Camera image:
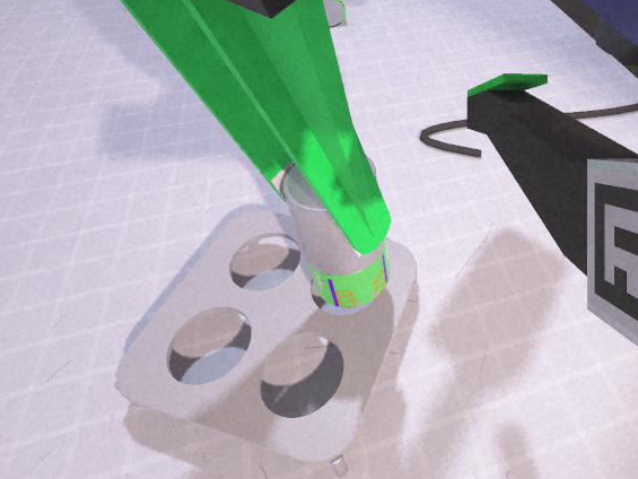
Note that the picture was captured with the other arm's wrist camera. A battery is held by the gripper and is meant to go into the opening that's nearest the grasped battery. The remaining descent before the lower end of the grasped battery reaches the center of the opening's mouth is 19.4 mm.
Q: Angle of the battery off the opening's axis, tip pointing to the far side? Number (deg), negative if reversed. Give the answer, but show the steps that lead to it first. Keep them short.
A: If it were straight, the battery would be seen about 34° from end-on
It's seen about 35° from end-on
Its upper end leans 35 - 34 = 1° to the far side, so its tip points to the near side
Answer: -1
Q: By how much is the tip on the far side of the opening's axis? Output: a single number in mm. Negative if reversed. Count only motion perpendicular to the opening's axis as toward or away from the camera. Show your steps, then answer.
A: Tip at [352, 274], opening at [346, 281]
Gap along the axis ≈ 19.4 mm
Pushed straight in, it lands at [357, 297]
Its miss has a component of 17.9 px to the near side
Scale that way ≈ 1.83 px/mm
Offset = 17.9 / 1.83 = 9.8 mm
Answer: -9.8
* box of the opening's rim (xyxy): [310, 252, 381, 314]
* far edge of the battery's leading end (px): [346, 245]
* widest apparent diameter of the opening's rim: 73 px
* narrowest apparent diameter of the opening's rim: 60 px
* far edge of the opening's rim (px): [340, 253]
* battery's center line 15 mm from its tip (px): [348, 253]
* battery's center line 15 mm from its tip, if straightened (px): [349, 254]
